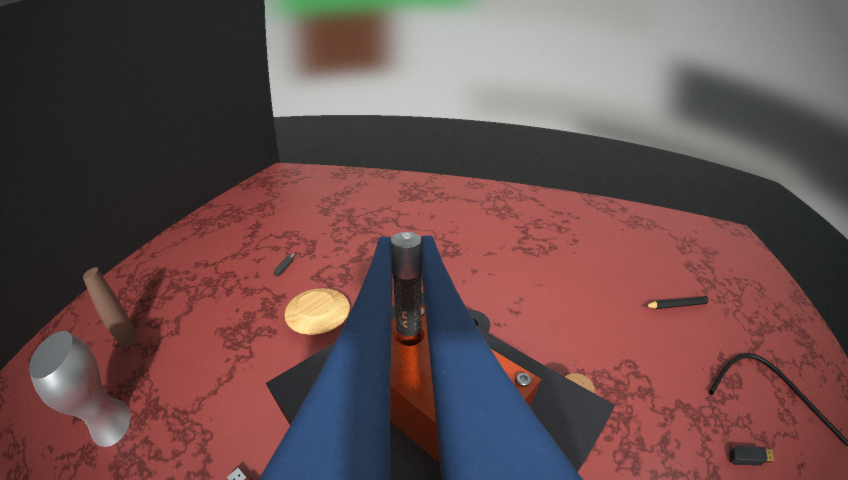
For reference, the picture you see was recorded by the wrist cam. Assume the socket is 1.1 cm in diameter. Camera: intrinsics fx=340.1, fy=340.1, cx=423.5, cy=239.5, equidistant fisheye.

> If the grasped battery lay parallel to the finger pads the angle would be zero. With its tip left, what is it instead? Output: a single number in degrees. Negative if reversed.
0
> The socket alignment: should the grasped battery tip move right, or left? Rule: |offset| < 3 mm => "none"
none
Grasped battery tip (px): (409, 328)
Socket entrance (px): (409, 334)
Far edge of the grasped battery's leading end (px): (408, 319)
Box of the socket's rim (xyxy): [396, 325, 421, 344]
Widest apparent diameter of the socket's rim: 25 px
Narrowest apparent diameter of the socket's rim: 18 px
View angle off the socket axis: 43°
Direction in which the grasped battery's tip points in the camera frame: [0.00, 0.86, 0.52]
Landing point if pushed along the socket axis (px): (409, 334)
